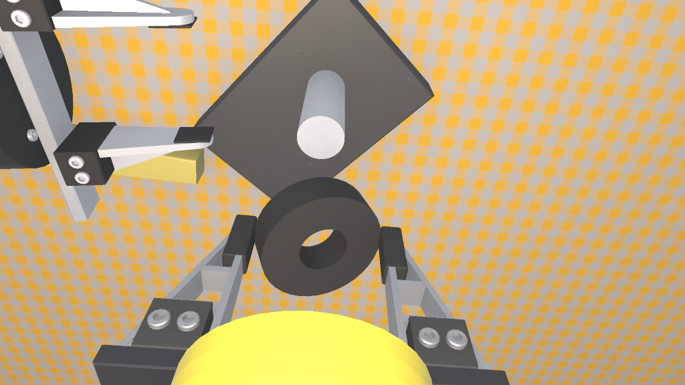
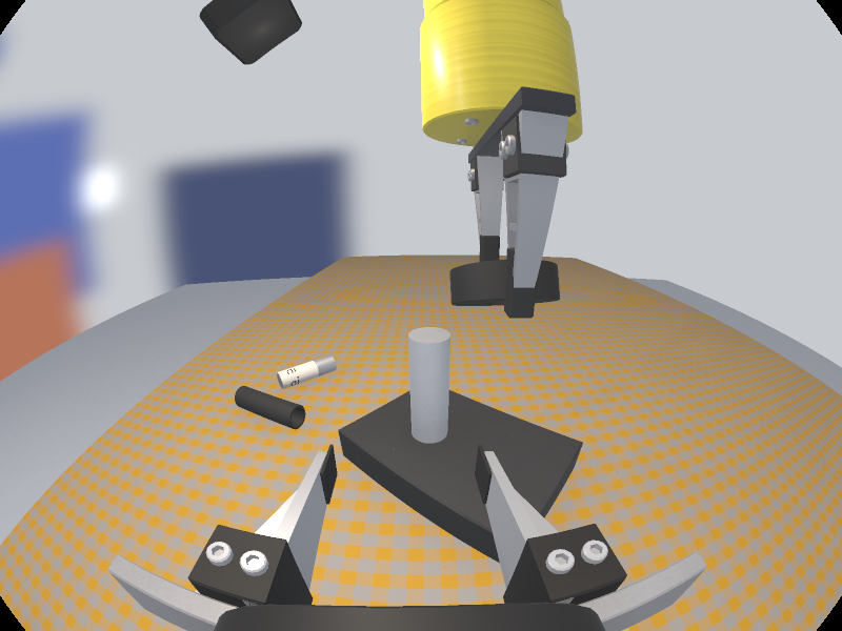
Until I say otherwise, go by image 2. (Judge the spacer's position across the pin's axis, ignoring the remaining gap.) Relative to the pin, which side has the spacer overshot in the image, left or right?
Right
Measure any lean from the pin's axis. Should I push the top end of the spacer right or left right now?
Right
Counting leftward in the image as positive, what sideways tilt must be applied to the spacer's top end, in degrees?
-5°
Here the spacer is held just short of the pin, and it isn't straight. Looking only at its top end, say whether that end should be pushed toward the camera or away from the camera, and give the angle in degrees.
Toward the camera, 20°
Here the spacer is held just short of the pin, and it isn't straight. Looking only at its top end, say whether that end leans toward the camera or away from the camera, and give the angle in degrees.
Away from the camera, 20°
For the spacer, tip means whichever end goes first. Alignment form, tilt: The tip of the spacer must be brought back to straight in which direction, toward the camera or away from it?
The tip must be brought back 20° away from the camera.
